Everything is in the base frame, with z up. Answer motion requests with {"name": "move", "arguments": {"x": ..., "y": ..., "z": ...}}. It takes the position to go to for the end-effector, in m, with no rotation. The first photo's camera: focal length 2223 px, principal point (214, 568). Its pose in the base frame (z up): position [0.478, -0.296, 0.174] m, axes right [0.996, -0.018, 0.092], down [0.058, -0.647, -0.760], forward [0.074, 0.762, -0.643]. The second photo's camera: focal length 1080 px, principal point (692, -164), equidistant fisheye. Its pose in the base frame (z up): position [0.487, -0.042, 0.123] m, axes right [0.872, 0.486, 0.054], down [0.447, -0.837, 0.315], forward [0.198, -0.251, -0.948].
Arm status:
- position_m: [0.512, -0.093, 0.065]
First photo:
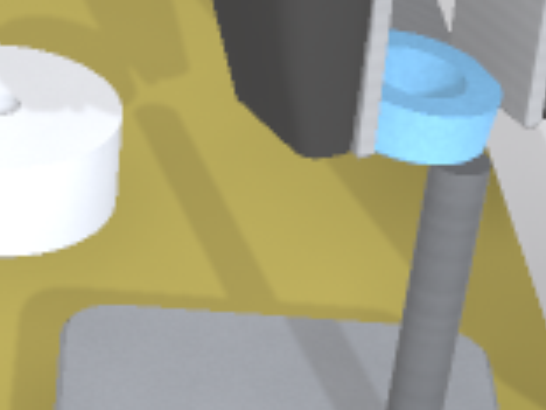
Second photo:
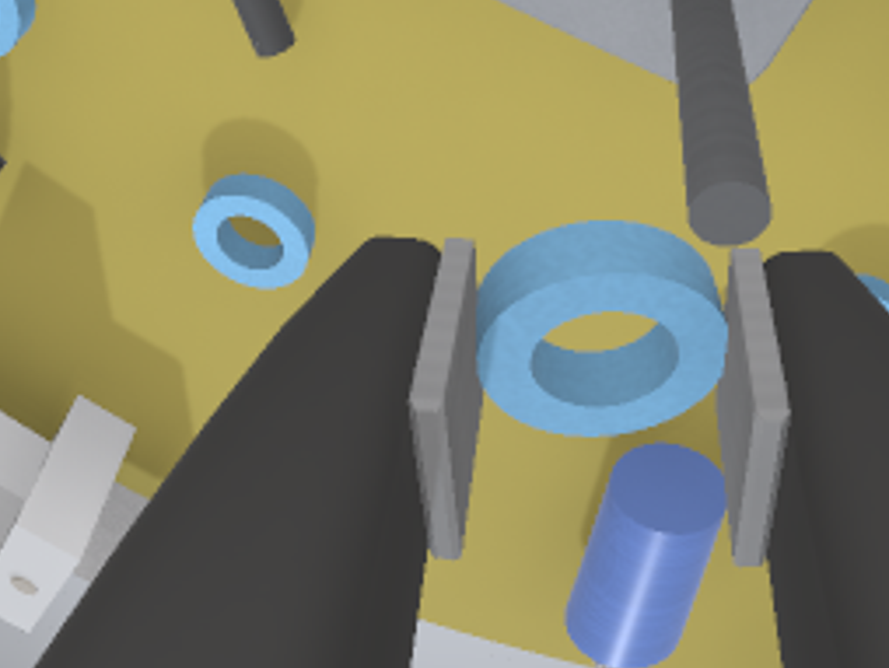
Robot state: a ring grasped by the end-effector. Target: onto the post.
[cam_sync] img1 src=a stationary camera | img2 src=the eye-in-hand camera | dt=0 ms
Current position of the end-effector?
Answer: [0.512, -0.093, 0.065]
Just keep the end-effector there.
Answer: {"name": "move", "arguments": {"x": 0.512, "y": -0.093, "z": 0.065}}
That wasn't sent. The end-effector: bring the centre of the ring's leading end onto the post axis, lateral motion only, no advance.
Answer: {"name": "move", "arguments": {"x": 0.520, "y": -0.086, "z": 0.065}}
